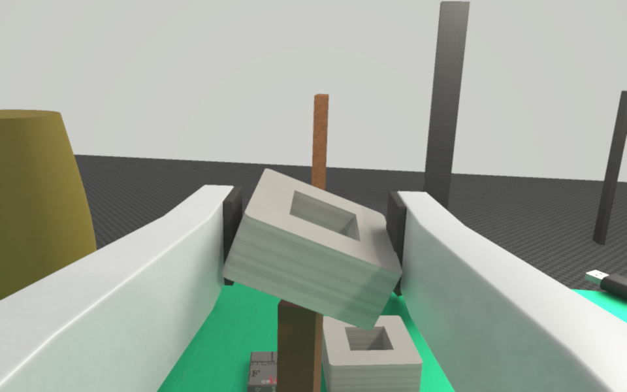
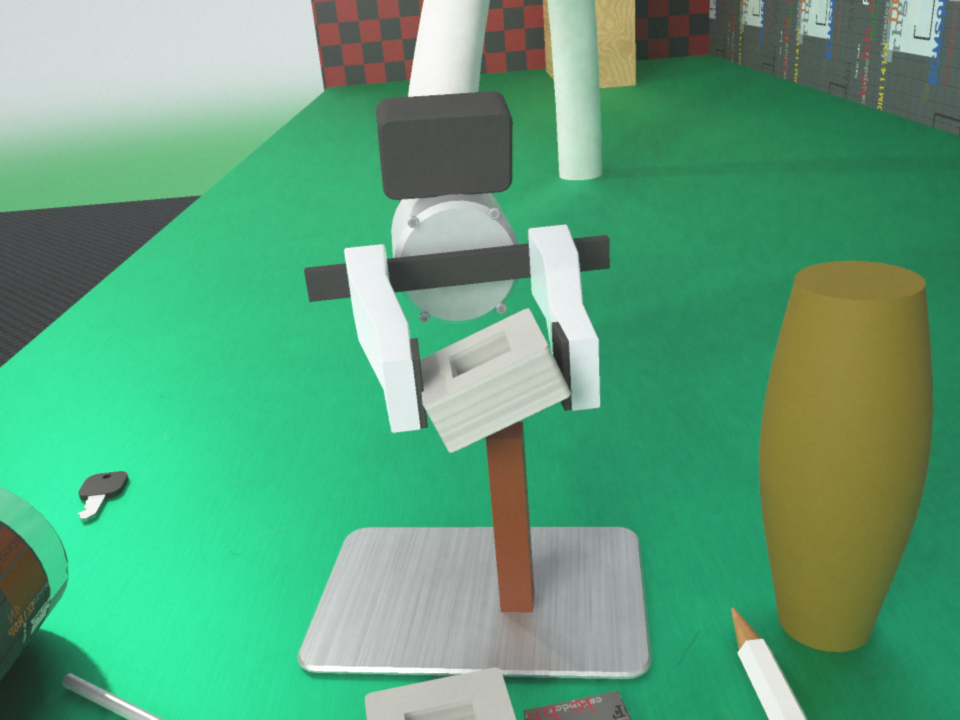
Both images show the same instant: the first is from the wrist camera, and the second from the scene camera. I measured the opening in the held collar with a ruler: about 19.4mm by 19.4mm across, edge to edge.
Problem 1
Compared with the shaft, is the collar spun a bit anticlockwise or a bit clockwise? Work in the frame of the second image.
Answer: anticlockwise
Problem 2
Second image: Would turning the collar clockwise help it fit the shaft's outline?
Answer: Yes.
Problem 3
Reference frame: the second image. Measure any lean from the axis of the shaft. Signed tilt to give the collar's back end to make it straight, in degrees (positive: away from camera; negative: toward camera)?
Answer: -2°
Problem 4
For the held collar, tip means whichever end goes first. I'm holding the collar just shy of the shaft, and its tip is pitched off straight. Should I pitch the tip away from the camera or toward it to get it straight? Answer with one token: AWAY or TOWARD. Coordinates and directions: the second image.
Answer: AWAY
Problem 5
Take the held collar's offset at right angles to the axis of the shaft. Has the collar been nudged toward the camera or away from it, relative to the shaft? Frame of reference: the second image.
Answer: Away from it
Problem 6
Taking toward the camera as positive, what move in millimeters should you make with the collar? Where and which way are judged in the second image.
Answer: 1 mm
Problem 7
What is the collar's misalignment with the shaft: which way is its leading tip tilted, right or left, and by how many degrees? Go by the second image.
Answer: Right, 21 degrees
